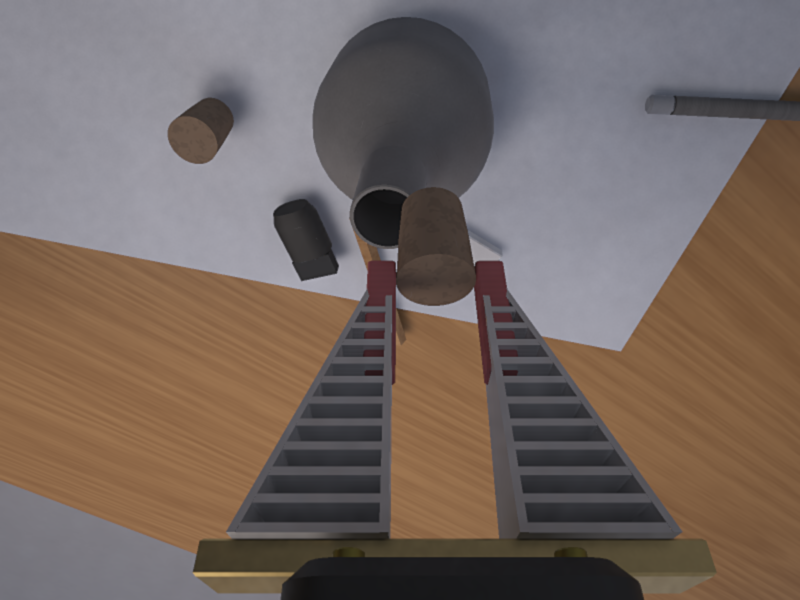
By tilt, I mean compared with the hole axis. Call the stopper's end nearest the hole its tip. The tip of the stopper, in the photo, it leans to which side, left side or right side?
left
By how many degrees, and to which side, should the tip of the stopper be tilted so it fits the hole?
5° to the right
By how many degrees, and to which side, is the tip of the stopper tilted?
5° to the left
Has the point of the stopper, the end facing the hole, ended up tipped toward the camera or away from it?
Toward the camera
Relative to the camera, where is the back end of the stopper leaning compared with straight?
Away from the camera
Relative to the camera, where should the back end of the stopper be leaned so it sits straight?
Toward the camera
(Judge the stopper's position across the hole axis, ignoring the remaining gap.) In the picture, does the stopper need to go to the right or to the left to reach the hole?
It needs to go to the left.
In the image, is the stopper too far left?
No
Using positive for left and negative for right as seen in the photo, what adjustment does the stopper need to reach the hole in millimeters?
+13 mm
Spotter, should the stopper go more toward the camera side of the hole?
No
